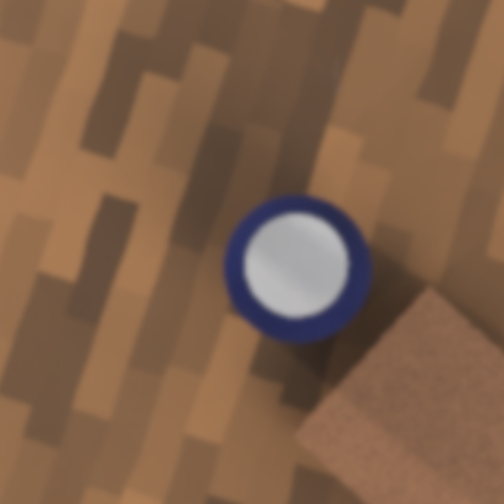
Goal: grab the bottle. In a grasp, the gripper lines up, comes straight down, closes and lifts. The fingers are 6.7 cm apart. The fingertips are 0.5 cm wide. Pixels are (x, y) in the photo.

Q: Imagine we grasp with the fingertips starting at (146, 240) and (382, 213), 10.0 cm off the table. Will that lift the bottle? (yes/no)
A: no
